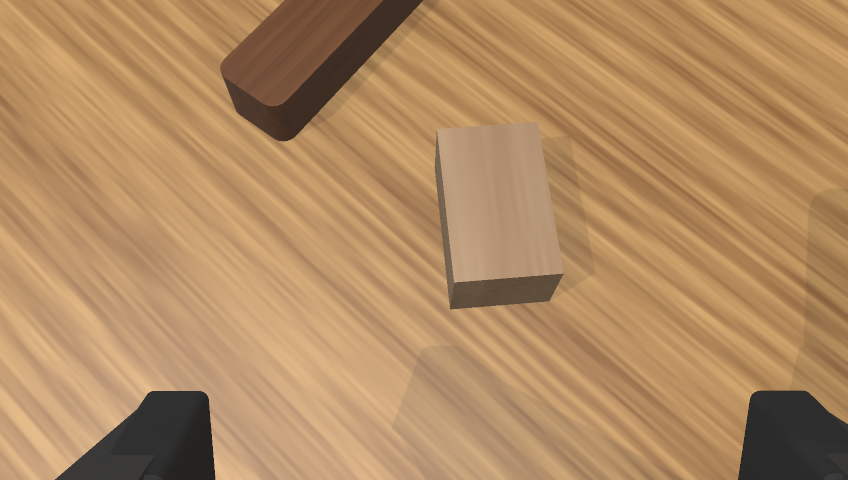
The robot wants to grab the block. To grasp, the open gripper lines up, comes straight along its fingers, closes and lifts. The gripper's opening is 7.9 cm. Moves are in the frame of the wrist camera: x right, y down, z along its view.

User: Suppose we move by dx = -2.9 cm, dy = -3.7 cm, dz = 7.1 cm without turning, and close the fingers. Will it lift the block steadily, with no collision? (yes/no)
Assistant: no

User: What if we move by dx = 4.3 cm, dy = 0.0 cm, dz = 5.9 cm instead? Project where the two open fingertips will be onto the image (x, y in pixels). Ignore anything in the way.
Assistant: (477, 377) and (823, 377)

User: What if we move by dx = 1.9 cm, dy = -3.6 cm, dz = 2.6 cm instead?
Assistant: (357, 214) and (785, 215)

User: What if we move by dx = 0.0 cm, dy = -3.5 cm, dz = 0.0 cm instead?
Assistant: (213, 213) and (741, 215)

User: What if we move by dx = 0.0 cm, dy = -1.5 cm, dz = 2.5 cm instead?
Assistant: (251, 326) and (684, 326)

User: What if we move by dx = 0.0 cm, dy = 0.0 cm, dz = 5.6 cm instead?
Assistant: (282, 380) and (637, 380)
